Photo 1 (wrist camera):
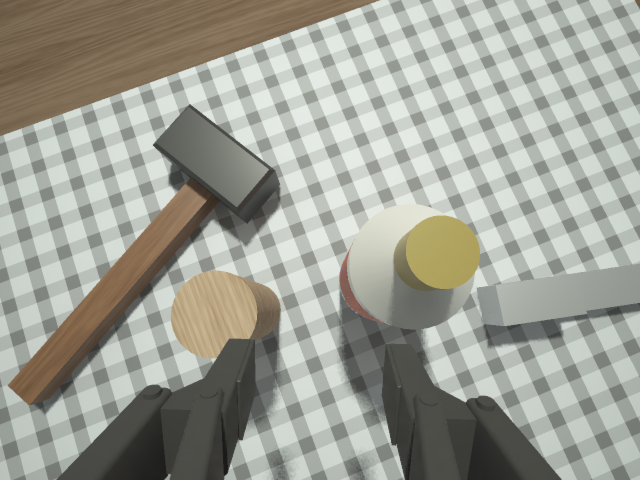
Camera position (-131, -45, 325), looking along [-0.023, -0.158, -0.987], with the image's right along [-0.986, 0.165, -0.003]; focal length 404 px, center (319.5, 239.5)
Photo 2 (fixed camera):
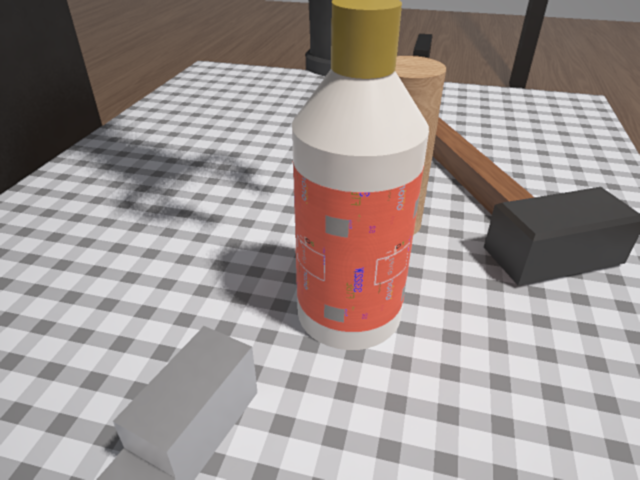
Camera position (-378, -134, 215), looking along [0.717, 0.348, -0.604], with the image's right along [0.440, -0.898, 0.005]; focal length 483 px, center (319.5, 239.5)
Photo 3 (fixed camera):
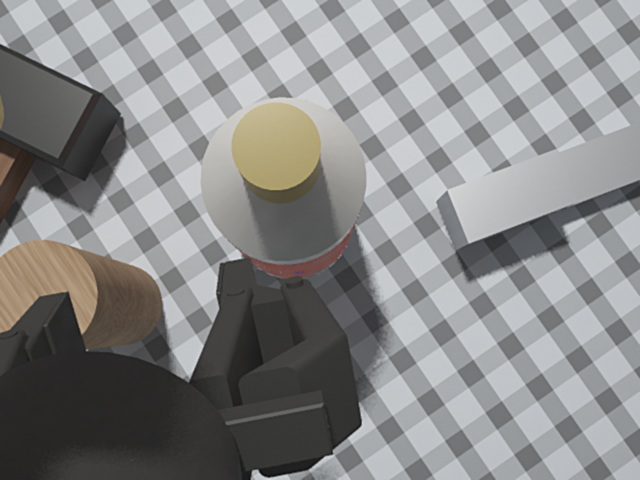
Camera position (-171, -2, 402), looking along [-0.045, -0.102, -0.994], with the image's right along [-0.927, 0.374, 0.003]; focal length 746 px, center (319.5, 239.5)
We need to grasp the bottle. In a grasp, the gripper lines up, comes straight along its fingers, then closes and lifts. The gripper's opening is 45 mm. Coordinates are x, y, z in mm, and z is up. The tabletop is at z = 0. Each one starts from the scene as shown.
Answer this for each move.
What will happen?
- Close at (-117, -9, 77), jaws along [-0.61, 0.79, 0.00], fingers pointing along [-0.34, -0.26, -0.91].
A finger hits the wooden cylinder on the way in.
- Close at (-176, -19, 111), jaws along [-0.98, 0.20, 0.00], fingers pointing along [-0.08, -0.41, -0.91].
It slips out as the fingers close.
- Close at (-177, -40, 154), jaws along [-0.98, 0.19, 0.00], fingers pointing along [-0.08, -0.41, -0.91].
It slips out as the fingers close.
